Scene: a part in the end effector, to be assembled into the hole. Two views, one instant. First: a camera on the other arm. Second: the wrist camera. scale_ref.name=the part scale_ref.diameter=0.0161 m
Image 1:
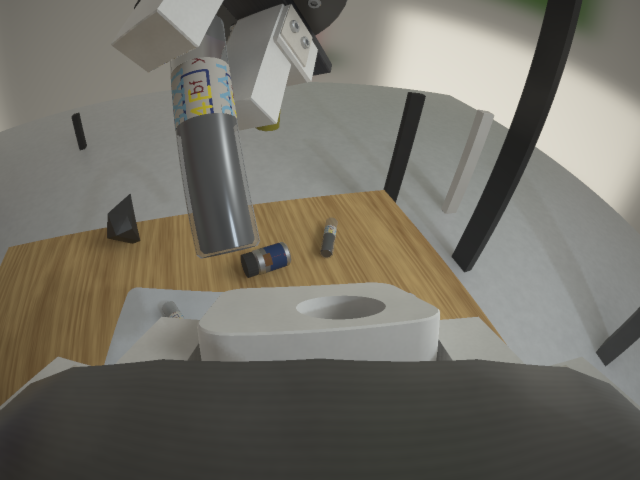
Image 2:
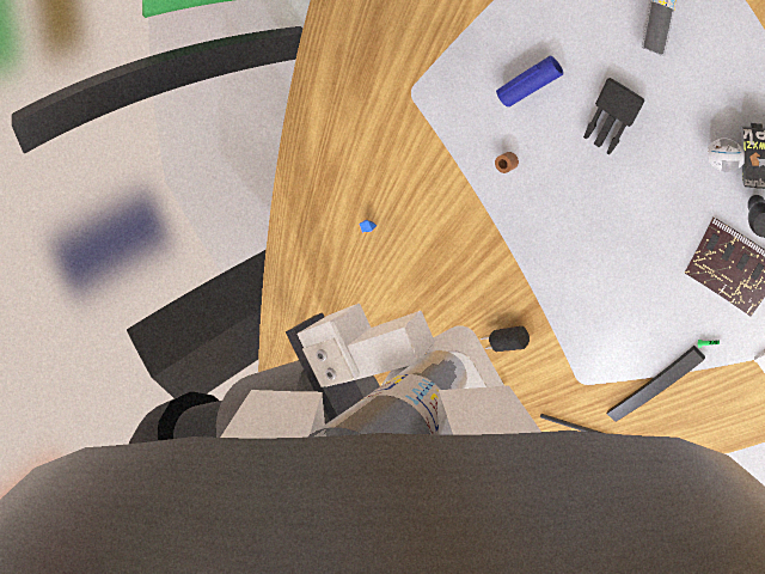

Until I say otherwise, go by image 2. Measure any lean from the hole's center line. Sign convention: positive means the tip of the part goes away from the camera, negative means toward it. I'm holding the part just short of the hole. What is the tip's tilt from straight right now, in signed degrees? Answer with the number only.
8
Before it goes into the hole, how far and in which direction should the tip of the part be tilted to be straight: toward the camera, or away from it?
8° toward the camera
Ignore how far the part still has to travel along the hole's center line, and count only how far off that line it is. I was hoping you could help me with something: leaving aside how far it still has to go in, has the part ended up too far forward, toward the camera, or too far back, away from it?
forward
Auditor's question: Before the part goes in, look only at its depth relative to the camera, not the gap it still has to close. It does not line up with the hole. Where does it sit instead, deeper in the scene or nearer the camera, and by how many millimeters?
Nearer the camera, 27.8 mm
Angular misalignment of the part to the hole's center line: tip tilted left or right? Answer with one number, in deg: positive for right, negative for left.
6
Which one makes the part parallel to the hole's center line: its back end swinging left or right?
right
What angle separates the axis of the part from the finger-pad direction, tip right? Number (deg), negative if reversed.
21
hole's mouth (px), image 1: [340, 305]
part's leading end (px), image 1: [229, 251]
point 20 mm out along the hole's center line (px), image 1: [339, 206]
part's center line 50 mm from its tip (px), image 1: [199, 68]
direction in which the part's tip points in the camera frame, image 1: [0.21, 0.98, 0.06]
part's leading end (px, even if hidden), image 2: [440, 376]
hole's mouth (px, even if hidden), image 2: [441, 437]
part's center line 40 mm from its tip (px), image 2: [400, 422]
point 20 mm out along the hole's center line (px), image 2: [433, 471]
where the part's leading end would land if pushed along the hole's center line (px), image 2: [444, 363]
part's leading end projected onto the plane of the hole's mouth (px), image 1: [231, 294]
